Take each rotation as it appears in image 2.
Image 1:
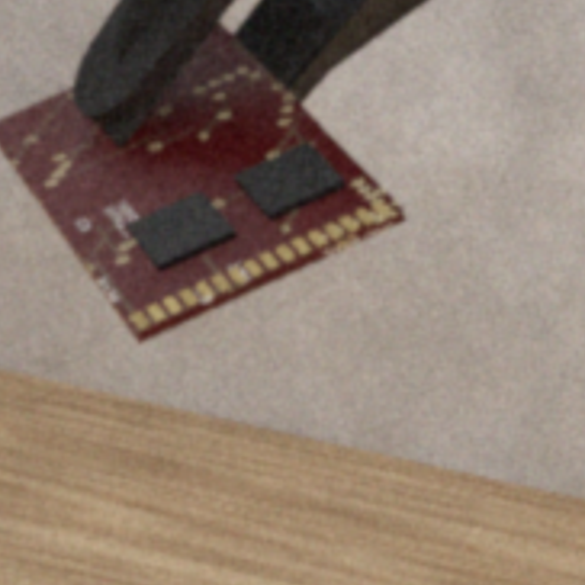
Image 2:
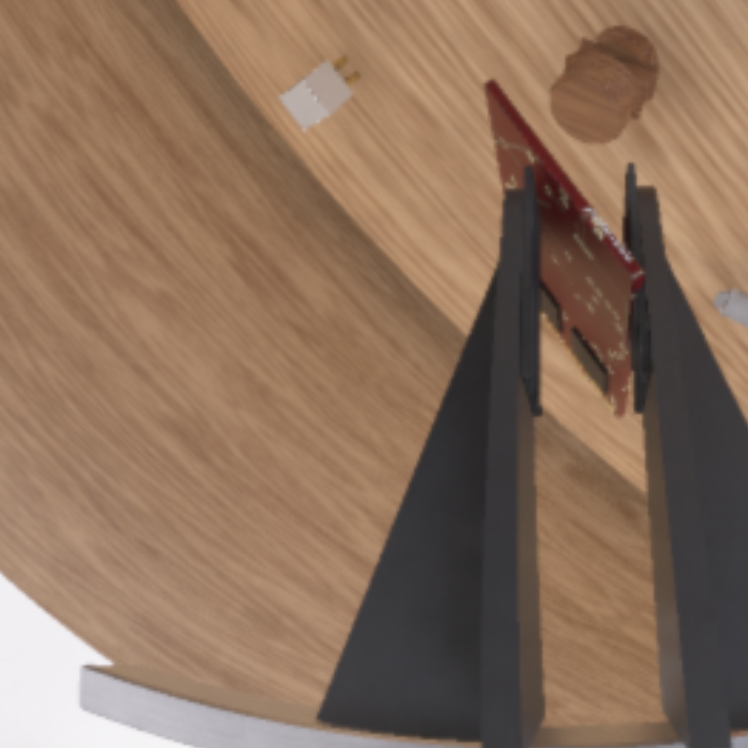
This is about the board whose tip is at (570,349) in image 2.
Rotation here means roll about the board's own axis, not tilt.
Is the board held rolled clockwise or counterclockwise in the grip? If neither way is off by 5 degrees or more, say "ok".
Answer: Counterclockwise

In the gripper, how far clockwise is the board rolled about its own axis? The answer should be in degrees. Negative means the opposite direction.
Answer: -32.0

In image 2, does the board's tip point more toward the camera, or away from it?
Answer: Away
